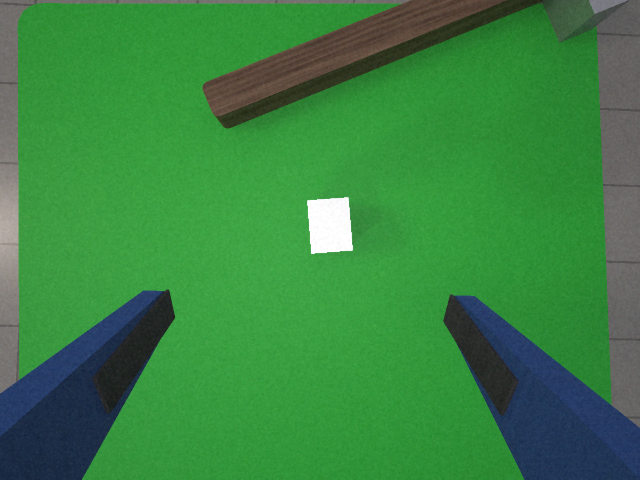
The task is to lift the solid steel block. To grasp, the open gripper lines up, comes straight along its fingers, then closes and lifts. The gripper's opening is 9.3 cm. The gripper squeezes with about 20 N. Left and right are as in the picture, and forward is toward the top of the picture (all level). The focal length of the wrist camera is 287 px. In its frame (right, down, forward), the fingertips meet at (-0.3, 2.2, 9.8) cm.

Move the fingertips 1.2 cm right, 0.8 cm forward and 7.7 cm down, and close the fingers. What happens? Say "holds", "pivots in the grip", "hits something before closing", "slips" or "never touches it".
never touches it

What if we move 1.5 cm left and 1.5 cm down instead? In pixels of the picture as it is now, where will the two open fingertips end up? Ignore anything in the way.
(151, 296) and (391, 300)

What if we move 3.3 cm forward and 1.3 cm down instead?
(190, 211) and (429, 216)
